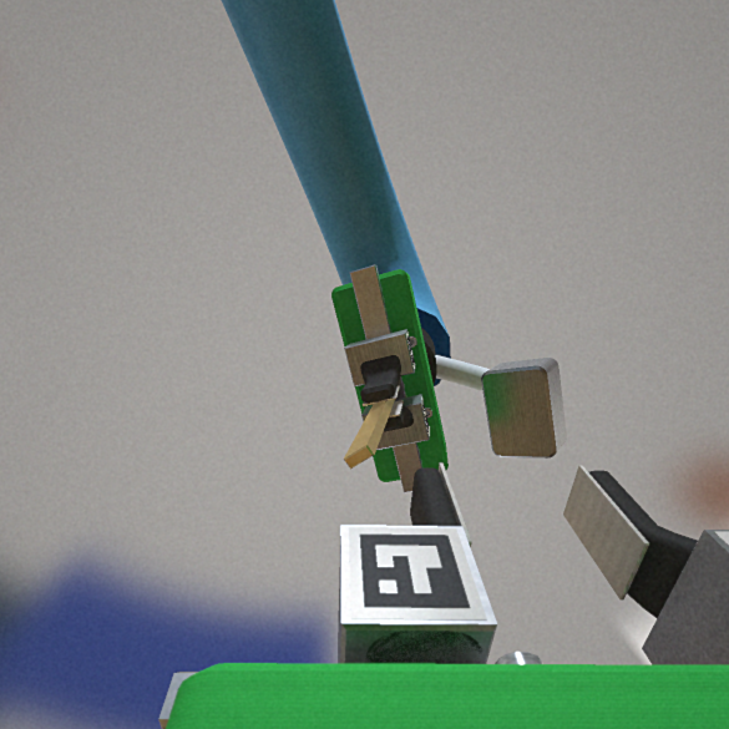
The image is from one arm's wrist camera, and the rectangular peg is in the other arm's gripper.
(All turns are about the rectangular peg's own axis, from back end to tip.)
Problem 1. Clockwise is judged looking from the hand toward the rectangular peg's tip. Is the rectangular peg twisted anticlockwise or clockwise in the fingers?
clockwise

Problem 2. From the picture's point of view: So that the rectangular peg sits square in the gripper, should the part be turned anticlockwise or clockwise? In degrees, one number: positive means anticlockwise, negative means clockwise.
-21

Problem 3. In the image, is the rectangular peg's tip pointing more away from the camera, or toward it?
toward

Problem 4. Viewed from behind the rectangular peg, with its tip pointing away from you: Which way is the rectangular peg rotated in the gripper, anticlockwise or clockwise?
clockwise
